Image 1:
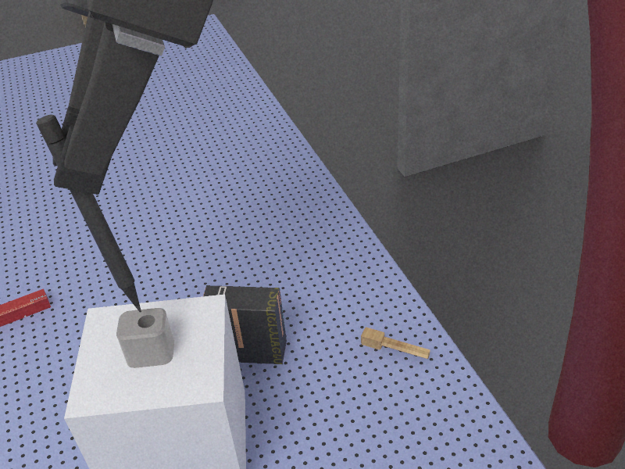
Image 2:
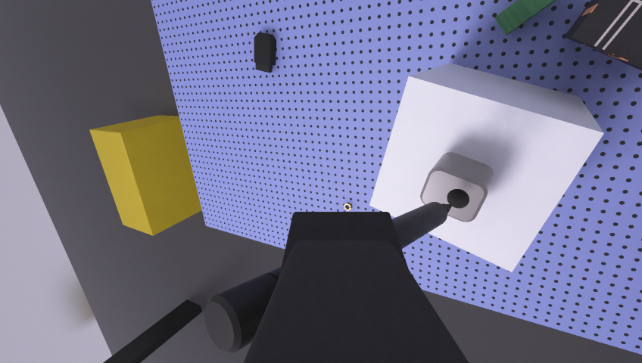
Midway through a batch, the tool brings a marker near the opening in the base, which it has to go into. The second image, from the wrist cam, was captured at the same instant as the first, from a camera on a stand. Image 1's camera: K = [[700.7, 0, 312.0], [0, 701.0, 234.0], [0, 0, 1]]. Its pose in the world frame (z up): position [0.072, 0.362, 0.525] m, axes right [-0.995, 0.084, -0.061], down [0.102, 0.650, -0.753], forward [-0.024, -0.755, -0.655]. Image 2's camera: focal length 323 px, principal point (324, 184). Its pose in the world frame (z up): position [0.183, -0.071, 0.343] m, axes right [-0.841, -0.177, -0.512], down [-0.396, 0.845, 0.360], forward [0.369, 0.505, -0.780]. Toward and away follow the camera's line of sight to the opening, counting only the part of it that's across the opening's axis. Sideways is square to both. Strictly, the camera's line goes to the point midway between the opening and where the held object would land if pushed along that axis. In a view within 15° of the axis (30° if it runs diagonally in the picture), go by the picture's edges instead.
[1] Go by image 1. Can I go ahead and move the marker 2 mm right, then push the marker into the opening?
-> Not yet. Swing the marker's tail end 6.9° right and 13.9° towards the camera, pivoting on its leading end. Then make that move, and push it straight in.
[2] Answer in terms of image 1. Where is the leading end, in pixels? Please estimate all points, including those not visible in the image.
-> (140, 311)
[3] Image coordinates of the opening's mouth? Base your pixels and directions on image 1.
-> (146, 321)
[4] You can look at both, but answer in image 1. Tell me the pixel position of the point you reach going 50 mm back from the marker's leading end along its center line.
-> (111, 253)
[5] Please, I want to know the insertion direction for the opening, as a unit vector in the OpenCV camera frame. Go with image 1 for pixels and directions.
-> [0.06, 0.75, 0.65]
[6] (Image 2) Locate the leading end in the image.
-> (450, 205)
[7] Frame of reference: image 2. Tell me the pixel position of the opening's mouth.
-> (458, 198)
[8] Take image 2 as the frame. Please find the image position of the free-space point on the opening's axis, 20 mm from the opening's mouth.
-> (450, 213)
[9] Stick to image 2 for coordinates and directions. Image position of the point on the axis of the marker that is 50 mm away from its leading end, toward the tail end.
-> (415, 224)
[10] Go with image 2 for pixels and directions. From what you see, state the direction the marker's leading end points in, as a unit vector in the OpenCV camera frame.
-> [0.62, -0.11, 0.78]
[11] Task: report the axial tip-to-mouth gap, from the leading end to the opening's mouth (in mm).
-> 11 mm
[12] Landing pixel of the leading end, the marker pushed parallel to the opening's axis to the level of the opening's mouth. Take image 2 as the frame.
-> (454, 198)
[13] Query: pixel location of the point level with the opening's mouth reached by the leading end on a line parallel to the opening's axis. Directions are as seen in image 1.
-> (143, 322)
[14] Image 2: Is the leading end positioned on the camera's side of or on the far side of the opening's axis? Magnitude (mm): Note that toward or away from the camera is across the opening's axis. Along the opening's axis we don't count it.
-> 0 mm
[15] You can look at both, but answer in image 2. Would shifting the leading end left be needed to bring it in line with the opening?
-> No
